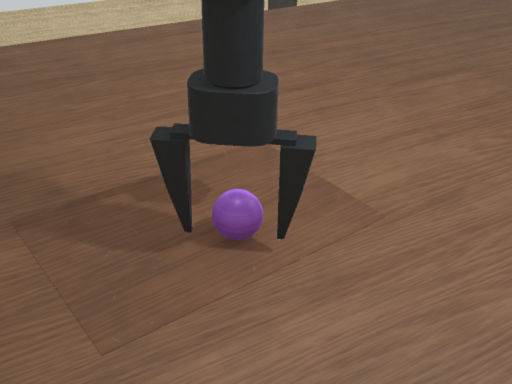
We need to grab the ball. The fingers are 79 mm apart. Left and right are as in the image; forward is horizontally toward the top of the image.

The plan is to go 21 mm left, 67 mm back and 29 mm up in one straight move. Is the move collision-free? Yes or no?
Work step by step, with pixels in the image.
Path of the gripper's tip: (234, 234) to (205, 254)
Height above the table: 17 mm to 46 mm
Nothing is in the way.
Answer: Yes
